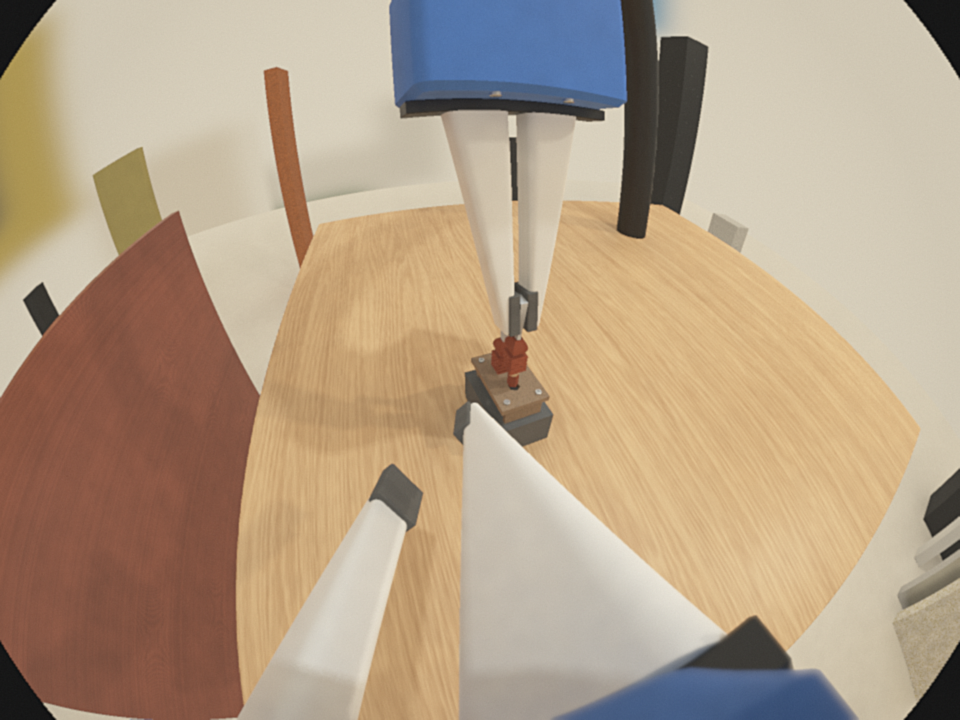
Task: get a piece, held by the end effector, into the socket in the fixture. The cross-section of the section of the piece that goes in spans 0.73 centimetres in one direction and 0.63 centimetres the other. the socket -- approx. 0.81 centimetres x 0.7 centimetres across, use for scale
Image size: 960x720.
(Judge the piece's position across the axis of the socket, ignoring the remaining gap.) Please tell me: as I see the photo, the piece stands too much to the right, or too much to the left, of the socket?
Too much to the left
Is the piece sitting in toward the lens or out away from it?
out
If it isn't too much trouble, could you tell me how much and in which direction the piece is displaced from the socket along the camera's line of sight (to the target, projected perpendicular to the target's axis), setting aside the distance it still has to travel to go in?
2.0 mm away from the camera
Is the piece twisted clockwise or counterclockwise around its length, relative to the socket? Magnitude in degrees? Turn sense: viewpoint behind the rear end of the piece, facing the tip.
Hard to tell from this view: somewhere between 16.0° clockwise and 13.0° counterclockwise. A closer look or another angle would help.
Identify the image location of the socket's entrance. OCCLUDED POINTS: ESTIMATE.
(514, 386)
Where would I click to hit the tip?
(512, 383)
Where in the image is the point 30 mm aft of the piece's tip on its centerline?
(515, 349)
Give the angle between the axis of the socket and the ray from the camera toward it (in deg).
43.7°
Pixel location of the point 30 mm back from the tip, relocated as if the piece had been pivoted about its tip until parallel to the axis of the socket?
(516, 348)
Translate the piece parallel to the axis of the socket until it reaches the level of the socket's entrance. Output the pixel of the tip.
(512, 383)
